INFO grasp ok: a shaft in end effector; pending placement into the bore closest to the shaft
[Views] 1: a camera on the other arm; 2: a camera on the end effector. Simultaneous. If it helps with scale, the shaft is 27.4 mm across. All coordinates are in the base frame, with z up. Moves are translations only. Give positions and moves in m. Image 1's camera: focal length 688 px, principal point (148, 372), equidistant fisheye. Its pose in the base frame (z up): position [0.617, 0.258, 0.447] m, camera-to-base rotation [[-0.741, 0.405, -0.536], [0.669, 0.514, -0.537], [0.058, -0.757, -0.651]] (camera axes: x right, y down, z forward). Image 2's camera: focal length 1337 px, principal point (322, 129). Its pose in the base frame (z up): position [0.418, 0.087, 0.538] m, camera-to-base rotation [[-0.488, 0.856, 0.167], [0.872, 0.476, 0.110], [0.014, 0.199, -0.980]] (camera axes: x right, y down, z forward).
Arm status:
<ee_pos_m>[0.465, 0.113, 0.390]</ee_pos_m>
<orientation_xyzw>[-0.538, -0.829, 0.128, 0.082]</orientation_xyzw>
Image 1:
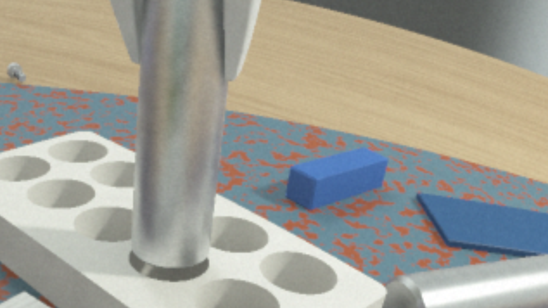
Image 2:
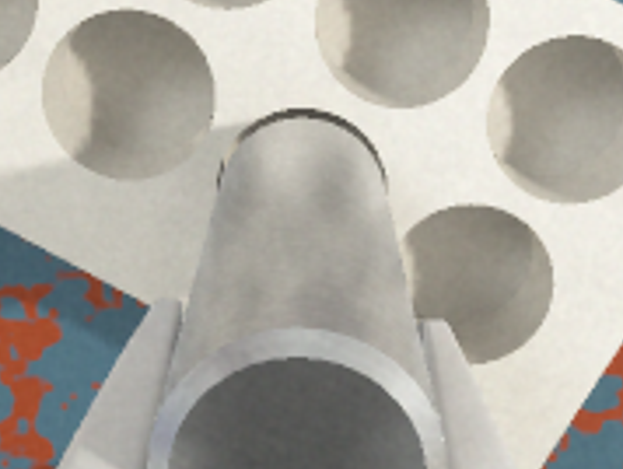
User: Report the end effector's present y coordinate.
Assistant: 0.113
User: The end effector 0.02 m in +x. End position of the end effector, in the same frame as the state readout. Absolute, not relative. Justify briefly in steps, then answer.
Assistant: Now at [0.465, 0.113, 0.390]
Move by [0.020, 0.000, 0.000]
x: 0.465 + 0.020 = 0.485
y: 0.113 + 0.000 = 0.113
z: 0.390 + 0.000 = 0.390
=> [0.485, 0.113, 0.390]
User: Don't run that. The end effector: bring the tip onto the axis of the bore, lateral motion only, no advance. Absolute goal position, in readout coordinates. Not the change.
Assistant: [0.465, 0.113, 0.390]
